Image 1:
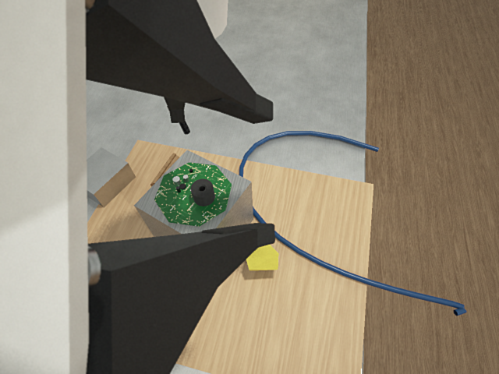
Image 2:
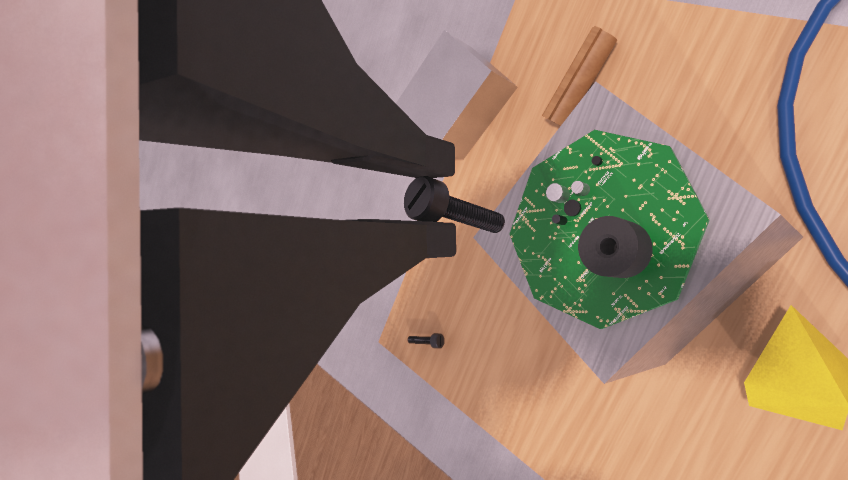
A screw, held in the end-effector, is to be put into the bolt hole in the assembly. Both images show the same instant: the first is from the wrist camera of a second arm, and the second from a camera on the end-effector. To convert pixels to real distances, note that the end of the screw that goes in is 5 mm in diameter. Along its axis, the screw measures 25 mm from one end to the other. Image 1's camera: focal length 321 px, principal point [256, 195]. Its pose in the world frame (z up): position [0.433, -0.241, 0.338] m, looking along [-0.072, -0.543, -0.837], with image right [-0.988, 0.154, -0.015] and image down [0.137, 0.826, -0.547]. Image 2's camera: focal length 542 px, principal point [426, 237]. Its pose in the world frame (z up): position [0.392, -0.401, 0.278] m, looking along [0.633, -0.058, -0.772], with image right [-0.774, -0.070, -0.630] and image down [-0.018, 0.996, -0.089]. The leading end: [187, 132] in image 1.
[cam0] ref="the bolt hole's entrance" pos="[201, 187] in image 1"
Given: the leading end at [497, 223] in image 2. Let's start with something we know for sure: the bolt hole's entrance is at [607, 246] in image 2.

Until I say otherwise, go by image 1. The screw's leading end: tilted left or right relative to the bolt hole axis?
Right
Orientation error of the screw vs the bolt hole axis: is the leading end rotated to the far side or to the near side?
Near side
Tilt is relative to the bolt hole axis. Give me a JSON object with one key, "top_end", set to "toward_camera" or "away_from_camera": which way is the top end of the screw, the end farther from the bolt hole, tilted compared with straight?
{"top_end": "away_from_camera"}
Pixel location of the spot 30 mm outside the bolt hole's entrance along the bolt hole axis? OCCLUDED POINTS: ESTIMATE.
[196, 167]
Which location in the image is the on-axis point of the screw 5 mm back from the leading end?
[184, 127]
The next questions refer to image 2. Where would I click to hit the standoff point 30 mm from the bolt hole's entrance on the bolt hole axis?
[569, 238]
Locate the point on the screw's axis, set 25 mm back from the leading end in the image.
[418, 197]
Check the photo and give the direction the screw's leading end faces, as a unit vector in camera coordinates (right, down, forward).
[0.74, 0.20, 0.64]
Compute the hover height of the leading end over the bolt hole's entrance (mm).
71.6 mm
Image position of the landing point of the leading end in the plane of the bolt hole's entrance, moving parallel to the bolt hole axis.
[608, 246]
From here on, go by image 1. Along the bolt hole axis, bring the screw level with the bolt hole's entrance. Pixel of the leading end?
[202, 187]
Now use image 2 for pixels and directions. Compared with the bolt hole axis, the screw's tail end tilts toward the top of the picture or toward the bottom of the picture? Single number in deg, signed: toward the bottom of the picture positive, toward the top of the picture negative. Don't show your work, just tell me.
-4.5
